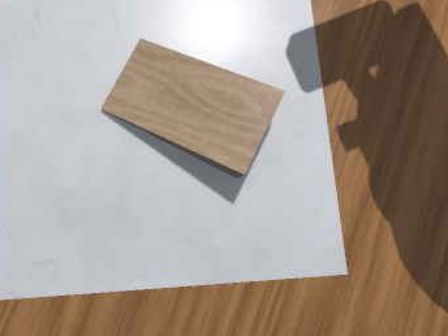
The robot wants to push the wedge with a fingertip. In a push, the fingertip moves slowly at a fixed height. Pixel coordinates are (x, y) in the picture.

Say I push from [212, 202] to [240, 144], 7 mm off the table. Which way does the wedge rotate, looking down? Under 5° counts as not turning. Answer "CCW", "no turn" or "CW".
CCW
